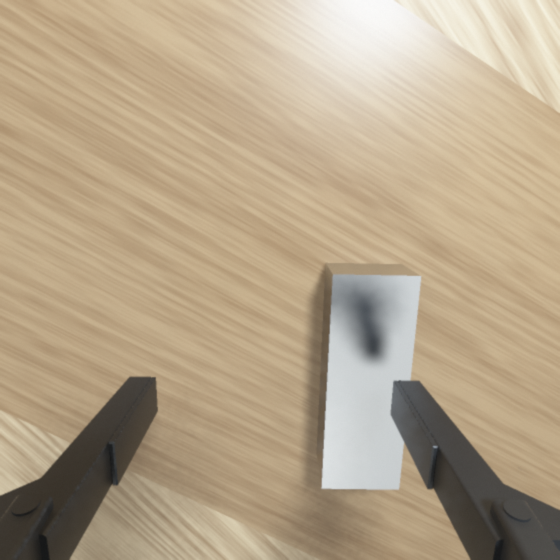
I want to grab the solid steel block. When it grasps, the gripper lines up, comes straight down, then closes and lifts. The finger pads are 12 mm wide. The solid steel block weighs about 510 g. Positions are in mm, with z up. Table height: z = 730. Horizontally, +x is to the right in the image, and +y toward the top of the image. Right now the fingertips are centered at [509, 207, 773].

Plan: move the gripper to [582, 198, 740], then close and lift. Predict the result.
A finger hits the solid steel block on the way in.
